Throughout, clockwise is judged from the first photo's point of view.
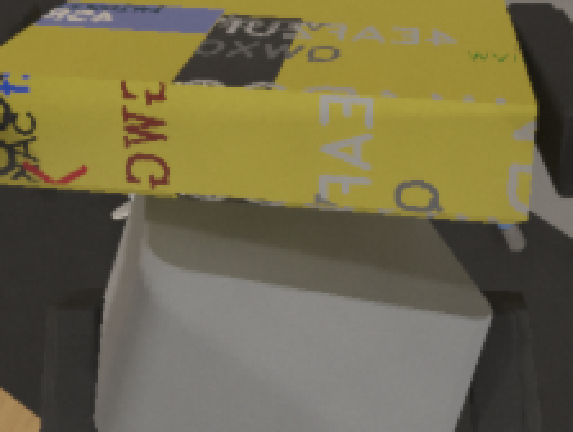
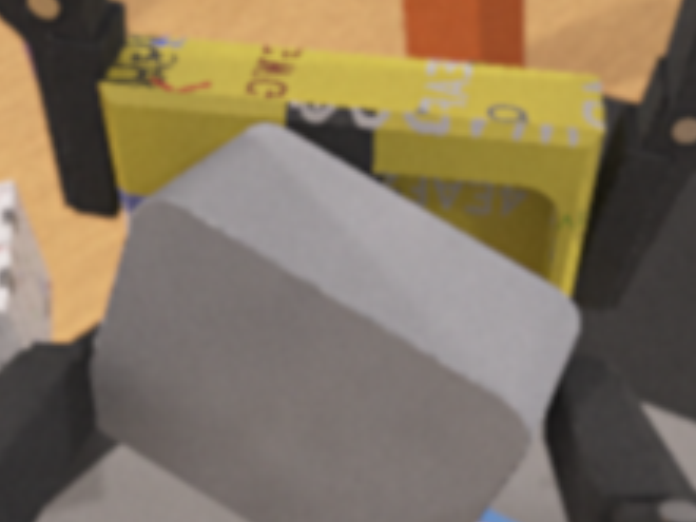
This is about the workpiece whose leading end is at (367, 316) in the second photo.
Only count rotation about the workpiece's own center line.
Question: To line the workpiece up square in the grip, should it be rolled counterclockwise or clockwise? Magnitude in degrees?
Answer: clockwise, 22°
